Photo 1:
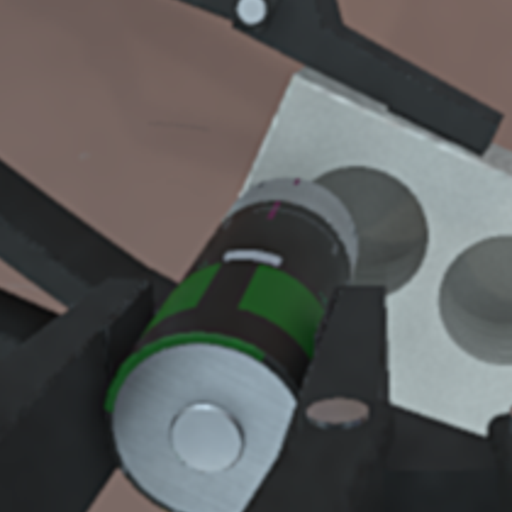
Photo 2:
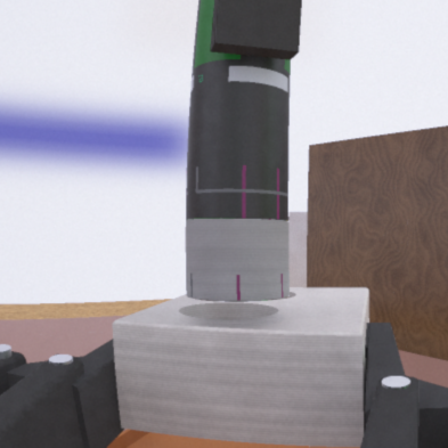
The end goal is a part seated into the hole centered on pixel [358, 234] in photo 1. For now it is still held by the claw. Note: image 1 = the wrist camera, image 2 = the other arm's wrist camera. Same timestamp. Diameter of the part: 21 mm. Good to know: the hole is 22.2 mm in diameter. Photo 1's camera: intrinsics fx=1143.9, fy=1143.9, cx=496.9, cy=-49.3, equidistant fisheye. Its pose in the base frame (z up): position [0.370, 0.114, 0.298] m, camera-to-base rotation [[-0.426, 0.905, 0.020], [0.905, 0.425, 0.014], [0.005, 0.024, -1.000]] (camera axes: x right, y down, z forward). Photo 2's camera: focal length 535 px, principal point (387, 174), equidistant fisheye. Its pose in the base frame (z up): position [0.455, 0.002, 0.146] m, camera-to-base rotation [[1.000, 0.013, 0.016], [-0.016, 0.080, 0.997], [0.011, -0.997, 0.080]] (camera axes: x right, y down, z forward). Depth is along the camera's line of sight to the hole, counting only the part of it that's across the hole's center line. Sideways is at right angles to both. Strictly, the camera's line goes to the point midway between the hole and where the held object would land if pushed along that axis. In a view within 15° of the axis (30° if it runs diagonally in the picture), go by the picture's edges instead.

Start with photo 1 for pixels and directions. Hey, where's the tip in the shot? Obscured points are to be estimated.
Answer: (290, 242)
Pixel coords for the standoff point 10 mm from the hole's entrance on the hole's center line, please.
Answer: (351, 251)
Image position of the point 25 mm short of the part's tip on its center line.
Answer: (268, 292)
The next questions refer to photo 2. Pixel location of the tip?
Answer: (237, 297)
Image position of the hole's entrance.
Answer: (228, 310)
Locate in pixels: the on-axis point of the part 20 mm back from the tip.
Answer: (237, 197)
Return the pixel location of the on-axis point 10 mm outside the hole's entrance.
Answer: (227, 265)
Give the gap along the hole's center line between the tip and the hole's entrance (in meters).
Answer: 0.0044
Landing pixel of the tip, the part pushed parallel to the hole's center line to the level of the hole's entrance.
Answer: (238, 318)
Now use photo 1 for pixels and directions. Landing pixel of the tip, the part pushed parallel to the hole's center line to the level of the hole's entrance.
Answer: (294, 235)
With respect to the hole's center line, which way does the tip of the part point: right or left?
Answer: Left
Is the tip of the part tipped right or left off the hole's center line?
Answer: Left
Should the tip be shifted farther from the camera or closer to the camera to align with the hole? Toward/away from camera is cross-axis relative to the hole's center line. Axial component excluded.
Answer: Closer
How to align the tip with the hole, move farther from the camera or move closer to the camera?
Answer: Closer
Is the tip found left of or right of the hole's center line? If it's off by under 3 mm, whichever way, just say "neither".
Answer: Left
